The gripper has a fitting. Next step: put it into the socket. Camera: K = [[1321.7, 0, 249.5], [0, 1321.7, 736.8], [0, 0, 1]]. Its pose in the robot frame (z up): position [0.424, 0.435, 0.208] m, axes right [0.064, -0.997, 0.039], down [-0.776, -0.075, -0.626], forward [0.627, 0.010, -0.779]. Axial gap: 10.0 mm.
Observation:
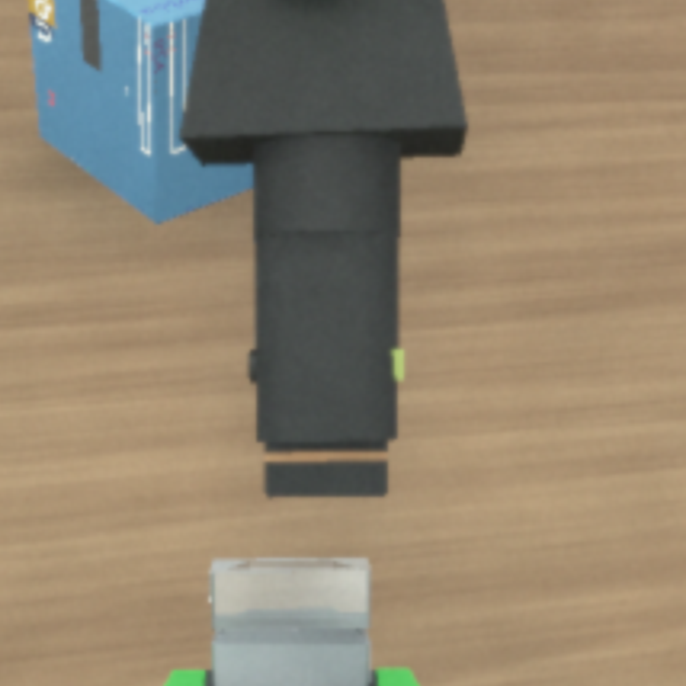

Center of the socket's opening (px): (290, 564)
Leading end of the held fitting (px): (327, 495)
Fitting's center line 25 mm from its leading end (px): (326, 266)
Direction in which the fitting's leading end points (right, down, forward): [0.02, 0.97, 0.24]
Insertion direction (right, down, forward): [0.01, 0.95, 0.31]
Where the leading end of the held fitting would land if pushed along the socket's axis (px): (326, 581)
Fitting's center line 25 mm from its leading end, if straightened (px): (328, 264)
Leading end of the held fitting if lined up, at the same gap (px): (289, 484)
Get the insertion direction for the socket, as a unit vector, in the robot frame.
[-0.54, -0.08, -0.84]
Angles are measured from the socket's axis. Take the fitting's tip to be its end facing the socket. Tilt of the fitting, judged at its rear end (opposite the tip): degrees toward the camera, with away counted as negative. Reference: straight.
-4°
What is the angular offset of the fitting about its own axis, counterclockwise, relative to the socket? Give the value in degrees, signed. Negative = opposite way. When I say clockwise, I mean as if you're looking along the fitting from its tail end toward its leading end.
-5
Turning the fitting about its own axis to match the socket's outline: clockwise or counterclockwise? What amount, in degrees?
5 degrees counterclockwise
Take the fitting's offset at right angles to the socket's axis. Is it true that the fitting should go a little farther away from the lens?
Yes
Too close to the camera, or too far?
Too close.
